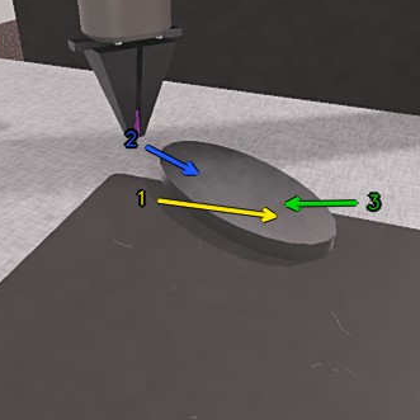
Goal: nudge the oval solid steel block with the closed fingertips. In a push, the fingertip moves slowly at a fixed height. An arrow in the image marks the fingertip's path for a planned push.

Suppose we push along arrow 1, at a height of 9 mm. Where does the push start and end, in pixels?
From [159, 200] to [274, 216]

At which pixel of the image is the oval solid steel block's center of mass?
[235, 190]

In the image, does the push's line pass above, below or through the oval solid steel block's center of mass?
Below it

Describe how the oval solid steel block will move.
It slides, and turns counterclockwise by about 25° (seen from above).
